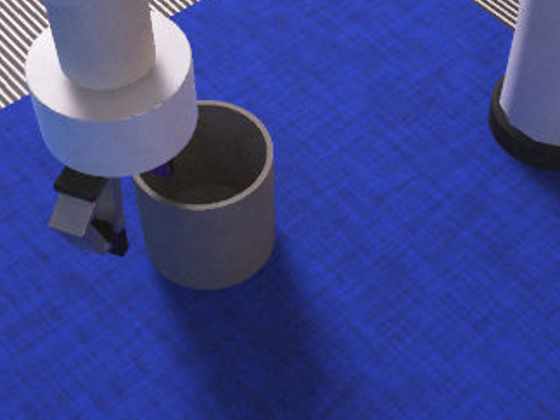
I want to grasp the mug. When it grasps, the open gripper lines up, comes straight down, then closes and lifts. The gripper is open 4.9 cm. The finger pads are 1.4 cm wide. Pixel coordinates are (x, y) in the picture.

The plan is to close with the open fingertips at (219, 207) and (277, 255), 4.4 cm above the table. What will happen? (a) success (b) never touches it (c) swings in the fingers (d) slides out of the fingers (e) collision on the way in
a
